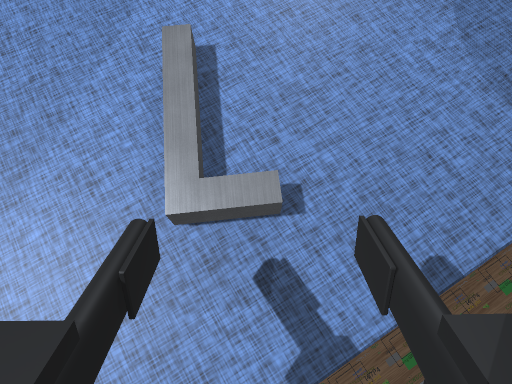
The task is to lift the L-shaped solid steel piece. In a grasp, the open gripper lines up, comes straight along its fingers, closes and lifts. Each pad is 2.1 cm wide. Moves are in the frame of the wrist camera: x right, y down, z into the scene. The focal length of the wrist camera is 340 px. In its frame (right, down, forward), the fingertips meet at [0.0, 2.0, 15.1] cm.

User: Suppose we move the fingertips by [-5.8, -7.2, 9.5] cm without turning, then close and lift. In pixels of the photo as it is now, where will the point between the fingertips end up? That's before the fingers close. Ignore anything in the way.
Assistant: [176, 119]

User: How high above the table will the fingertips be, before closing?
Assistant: 1.6 cm

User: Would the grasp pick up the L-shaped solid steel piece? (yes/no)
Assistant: yes
